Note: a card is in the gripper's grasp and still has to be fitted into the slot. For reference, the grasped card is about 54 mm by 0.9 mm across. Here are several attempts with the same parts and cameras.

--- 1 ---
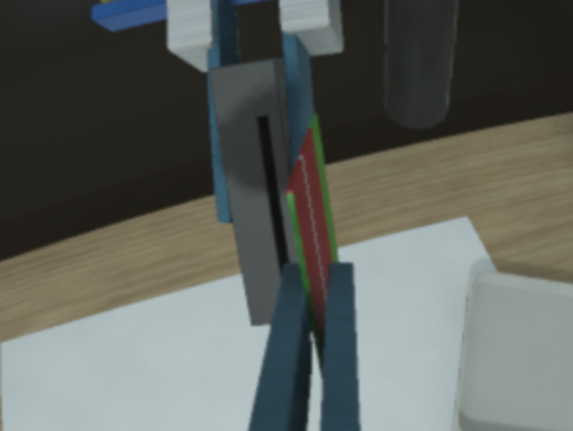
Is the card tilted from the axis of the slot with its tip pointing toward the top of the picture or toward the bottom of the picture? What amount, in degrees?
Up, 3°
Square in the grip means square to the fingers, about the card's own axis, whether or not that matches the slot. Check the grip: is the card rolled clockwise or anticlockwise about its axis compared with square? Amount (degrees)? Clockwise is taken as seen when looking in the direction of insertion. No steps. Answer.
Anticlockwise, 8°
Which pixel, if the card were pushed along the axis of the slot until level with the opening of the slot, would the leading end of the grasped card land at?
[331, 201]
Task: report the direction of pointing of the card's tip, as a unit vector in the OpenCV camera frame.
[-0.03, -0.44, 0.90]

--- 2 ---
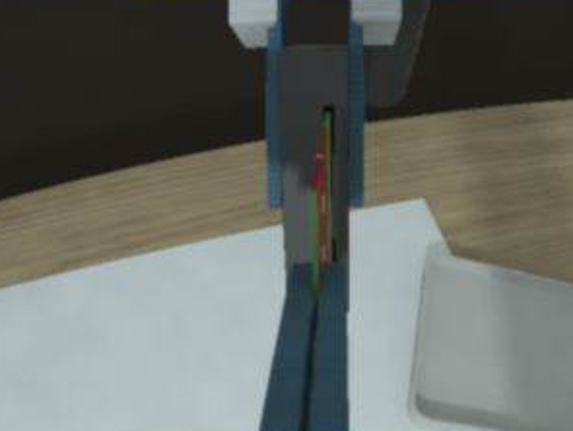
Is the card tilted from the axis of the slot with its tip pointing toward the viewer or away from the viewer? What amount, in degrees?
0°
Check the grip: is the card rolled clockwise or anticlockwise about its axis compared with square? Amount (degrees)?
0°
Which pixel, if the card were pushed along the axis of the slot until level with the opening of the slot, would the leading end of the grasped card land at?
[329, 198]
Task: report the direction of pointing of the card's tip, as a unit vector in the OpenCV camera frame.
[-0.03, -0.44, 0.90]

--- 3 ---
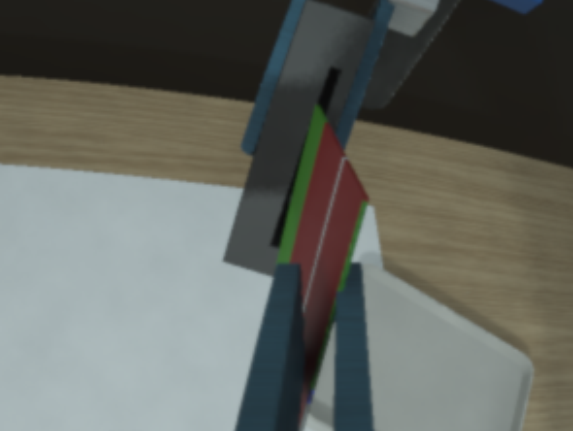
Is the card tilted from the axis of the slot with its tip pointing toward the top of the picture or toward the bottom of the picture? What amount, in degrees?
Up, 3°
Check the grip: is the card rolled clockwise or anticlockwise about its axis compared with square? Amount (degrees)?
Clockwise, 15°
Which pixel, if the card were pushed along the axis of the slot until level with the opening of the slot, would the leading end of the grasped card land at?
[295, 191]
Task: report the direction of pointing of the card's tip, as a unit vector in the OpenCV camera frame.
[-0.15, -0.48, 0.86]

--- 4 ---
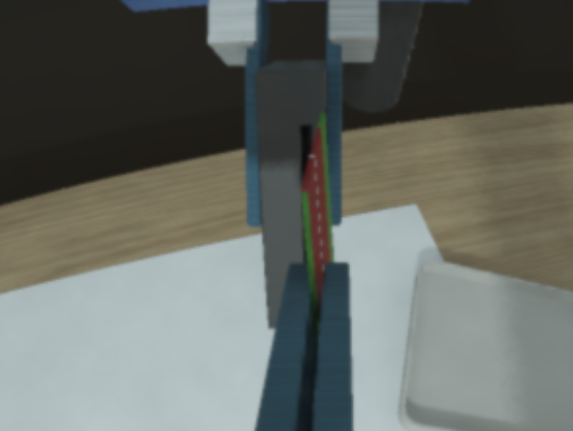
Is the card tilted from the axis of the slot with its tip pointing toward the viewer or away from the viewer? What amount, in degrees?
0°
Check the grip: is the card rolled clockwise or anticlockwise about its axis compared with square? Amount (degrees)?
Anticlockwise, 3°
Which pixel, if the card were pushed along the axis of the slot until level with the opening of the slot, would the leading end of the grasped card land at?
[329, 197]
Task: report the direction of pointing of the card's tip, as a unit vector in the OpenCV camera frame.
[-0.03, -0.44, 0.90]

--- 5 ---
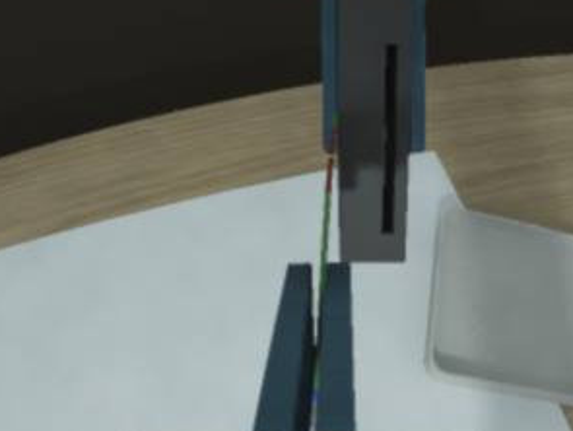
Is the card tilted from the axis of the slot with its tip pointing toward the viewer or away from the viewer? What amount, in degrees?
Away, 4°
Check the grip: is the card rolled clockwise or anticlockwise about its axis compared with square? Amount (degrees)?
Clockwise, 4°
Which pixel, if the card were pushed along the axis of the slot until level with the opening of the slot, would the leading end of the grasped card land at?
[329, 202]
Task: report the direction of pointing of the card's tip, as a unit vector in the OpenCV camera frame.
[-0.03, -0.44, 0.90]
